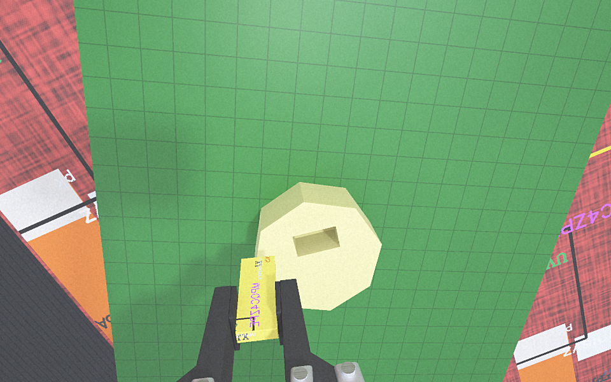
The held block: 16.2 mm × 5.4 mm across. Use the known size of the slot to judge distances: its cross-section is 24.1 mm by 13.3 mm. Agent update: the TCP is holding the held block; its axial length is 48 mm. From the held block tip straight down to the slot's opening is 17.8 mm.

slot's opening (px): [316, 241]
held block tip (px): [258, 261]
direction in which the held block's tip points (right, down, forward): [-0.09, -0.45, 0.89]
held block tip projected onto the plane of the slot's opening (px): [258, 243]
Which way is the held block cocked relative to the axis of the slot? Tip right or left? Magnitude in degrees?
0°
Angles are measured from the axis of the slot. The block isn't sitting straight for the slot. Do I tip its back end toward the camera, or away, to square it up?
Toward
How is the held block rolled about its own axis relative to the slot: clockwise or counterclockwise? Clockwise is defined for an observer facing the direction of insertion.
clockwise
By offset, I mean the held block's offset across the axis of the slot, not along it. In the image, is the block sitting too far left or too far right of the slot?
Left
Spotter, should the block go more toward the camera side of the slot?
No
